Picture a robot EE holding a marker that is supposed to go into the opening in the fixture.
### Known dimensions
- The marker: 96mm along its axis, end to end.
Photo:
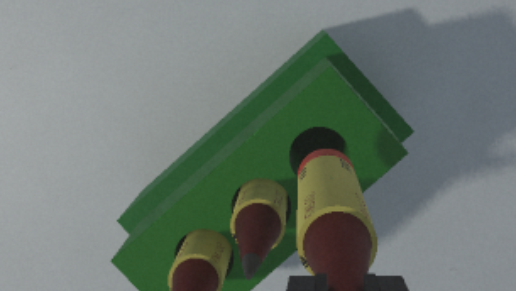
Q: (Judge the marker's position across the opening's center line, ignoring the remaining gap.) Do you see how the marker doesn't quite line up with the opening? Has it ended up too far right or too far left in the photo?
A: It's ended up too far right.
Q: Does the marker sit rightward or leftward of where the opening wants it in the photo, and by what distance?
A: Rightward, 1.2 mm
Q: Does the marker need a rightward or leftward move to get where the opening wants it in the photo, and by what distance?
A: Leftward, 1.2 mm
